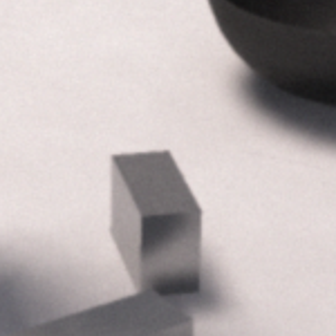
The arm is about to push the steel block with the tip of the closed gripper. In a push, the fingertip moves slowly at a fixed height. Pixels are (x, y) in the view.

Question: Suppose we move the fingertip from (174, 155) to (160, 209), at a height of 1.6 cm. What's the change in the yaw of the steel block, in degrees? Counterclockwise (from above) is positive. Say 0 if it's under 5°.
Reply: 0
